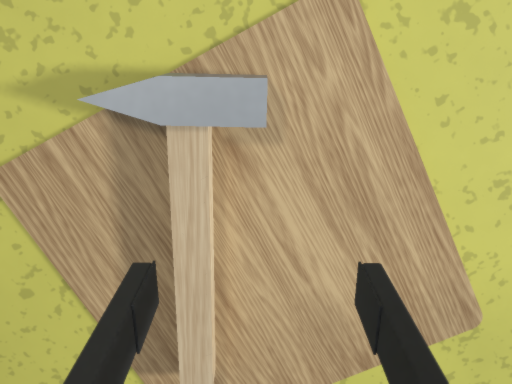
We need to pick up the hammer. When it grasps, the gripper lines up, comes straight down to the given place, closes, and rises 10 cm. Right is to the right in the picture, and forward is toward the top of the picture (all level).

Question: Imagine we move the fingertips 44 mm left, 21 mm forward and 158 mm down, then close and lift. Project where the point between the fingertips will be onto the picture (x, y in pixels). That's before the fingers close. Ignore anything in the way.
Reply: (190, 125)

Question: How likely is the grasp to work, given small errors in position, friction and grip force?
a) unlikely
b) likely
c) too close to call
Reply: a

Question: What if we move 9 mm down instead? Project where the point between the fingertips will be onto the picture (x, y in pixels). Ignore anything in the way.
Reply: (256, 268)

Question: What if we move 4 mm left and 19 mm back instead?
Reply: (244, 332)
